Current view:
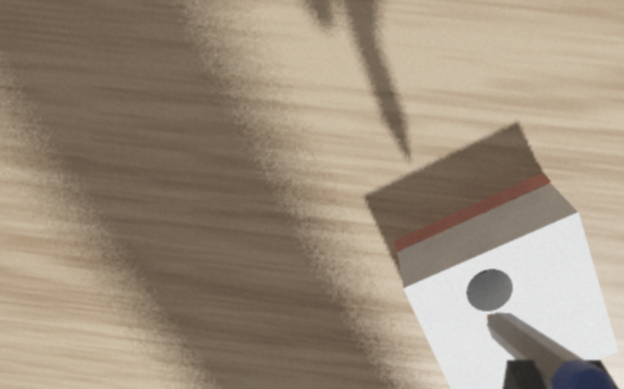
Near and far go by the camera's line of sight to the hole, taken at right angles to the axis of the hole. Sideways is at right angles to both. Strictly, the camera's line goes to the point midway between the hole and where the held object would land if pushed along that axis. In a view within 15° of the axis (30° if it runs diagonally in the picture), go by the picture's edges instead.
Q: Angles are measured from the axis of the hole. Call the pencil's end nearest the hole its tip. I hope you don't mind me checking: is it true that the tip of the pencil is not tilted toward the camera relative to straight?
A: Yes
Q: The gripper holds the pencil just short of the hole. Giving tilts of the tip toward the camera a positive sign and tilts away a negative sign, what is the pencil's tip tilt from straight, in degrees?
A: -17°
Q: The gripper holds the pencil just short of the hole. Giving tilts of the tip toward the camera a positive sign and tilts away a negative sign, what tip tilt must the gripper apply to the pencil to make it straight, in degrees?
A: +17°
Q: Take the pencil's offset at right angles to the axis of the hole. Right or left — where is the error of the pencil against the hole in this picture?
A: Left
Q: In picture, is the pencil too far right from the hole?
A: No
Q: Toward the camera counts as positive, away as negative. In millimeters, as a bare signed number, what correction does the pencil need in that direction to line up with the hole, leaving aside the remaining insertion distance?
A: -5.6
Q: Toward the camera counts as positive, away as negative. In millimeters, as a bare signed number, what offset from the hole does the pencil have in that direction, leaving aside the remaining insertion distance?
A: 5.6
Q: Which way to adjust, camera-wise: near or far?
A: Far.
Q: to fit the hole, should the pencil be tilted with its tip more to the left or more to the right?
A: right
